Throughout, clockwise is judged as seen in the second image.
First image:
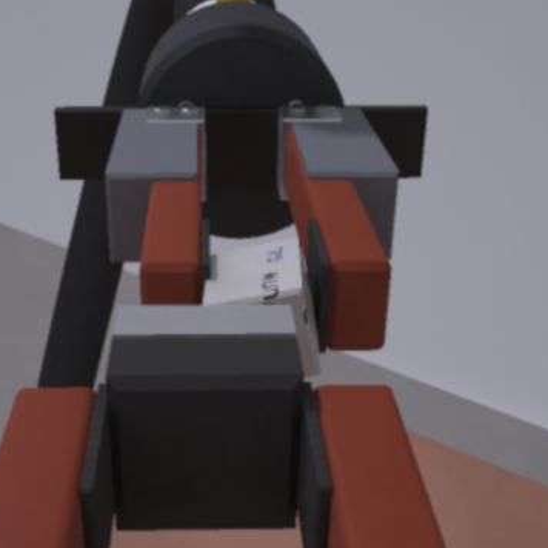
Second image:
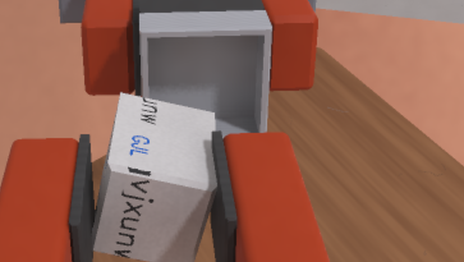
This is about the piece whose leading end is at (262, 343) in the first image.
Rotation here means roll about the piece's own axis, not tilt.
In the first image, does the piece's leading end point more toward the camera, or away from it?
Toward

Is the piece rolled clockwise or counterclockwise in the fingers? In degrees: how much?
Clockwise, 13.5°
